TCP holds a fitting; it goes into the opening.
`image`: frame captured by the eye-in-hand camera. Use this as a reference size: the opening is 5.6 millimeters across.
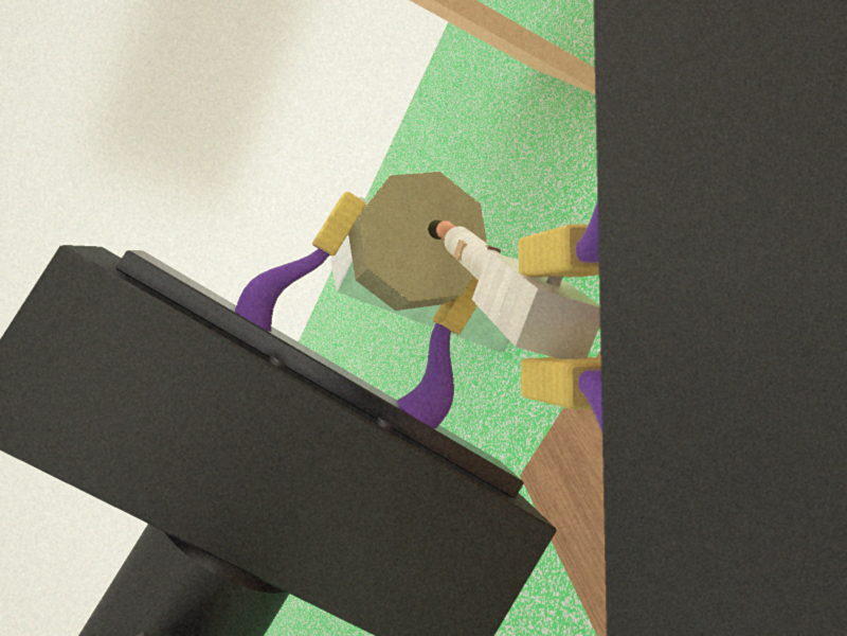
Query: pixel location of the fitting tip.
(445, 229)

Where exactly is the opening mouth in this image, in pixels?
(437, 229)

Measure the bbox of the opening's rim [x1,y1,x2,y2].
[427, 219, 447, 239]

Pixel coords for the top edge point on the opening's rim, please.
(437, 219)

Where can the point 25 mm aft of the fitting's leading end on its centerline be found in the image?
(469, 249)

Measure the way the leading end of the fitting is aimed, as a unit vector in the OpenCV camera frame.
[-0.19, -0.30, 0.93]

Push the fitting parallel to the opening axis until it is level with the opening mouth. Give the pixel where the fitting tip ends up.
(439, 234)

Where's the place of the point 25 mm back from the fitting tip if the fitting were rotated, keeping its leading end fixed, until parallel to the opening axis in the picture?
(477, 203)

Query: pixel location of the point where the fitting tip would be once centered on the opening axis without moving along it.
(443, 224)

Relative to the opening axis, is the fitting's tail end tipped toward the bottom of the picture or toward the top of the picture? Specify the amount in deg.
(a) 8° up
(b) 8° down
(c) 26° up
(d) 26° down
d

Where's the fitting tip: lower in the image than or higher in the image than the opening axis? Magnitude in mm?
1 mm lower

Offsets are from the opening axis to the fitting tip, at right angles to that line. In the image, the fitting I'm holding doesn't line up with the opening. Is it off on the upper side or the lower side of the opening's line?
lower
